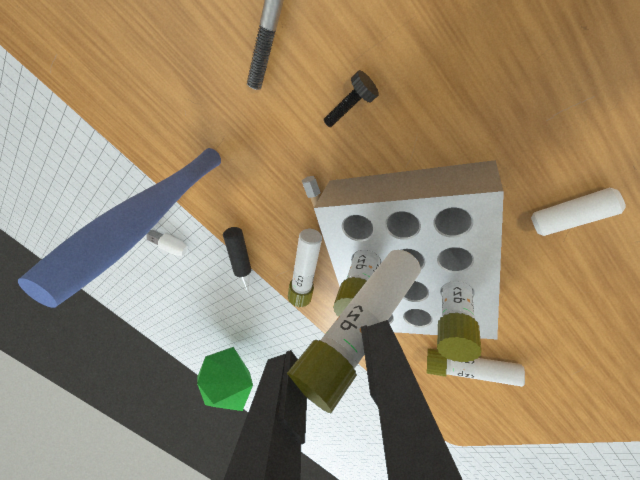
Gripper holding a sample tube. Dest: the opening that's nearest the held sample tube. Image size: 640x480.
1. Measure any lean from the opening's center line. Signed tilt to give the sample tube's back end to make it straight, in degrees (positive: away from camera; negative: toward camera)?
-10°
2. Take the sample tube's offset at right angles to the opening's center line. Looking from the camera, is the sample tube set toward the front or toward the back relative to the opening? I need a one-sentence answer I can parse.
It is set toward the front.
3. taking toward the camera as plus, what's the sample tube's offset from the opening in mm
+1.5 mm
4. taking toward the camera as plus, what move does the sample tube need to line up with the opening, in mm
-1.5 mm
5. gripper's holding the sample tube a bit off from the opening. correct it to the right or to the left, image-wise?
to the left
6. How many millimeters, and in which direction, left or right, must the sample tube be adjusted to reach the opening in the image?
3.7 mm, left
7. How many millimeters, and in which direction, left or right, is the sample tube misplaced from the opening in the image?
3.7 mm, right
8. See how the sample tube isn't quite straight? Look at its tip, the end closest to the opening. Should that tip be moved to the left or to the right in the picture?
Left
